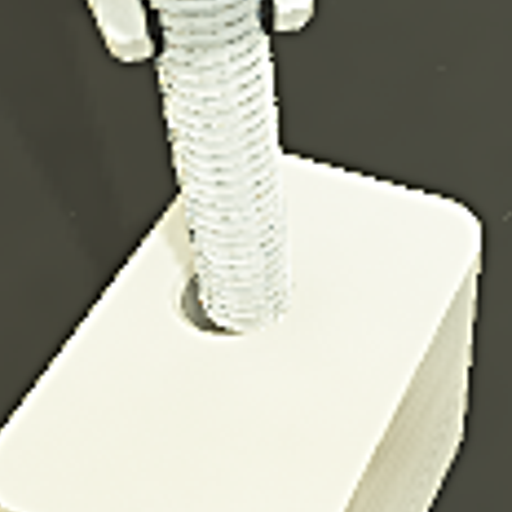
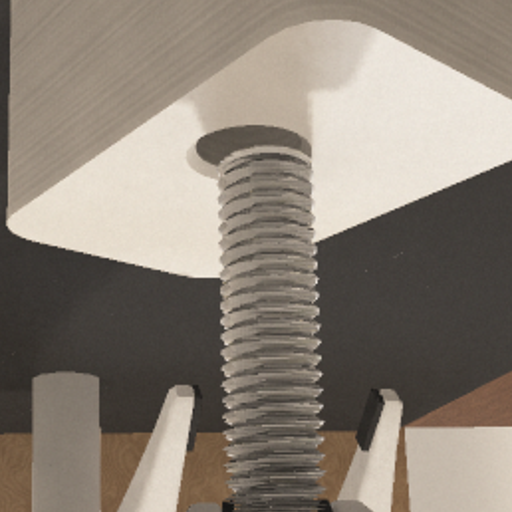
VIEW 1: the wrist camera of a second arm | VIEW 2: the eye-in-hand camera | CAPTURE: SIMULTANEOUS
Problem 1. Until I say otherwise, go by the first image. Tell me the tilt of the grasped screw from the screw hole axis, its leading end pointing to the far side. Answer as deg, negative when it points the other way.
1
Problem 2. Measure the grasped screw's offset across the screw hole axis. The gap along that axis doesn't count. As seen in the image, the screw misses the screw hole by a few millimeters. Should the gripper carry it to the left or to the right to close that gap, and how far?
To the left, 3.8 mm
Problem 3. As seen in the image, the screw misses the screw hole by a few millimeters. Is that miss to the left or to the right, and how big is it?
To the right, 3.8 mm
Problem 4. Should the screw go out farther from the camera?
Yes
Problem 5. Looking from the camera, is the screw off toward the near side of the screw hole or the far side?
Near side
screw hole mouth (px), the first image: (228, 290)
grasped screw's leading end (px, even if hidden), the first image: (247, 298)
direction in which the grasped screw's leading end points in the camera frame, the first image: [0.02, 0.59, 0.81]
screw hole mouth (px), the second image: (248, 155)
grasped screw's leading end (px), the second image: (264, 165)
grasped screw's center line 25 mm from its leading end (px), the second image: (268, 281)
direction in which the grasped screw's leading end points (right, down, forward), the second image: [-0.02, -0.98, 0.19]
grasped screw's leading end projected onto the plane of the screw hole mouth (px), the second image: (264, 163)
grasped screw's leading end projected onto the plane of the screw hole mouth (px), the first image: (247, 299)
